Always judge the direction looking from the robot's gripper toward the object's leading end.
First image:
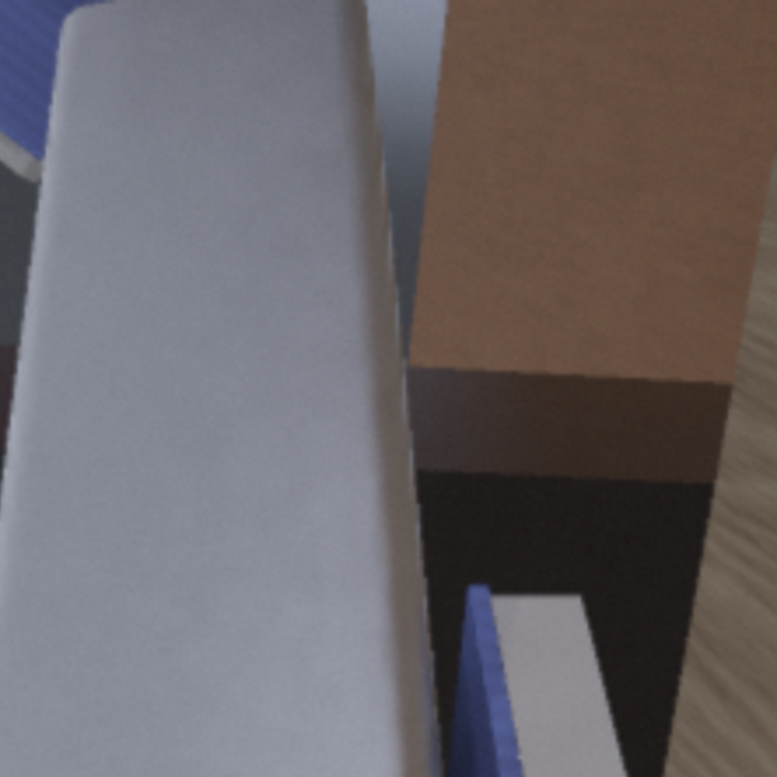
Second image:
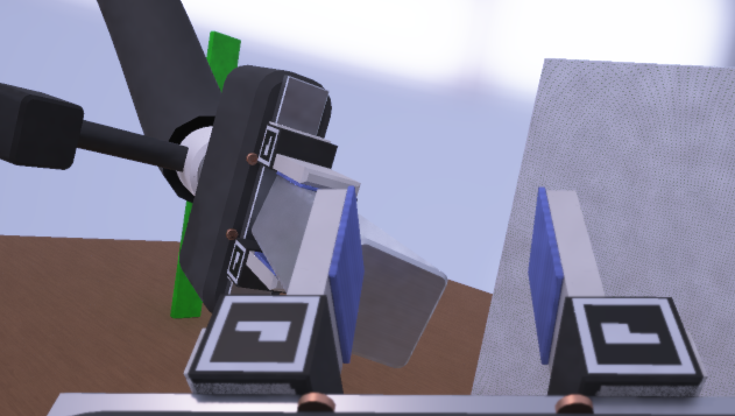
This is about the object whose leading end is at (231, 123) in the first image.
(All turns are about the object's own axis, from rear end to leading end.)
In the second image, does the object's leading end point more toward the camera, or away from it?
toward
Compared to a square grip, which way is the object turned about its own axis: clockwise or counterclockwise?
counterclockwise
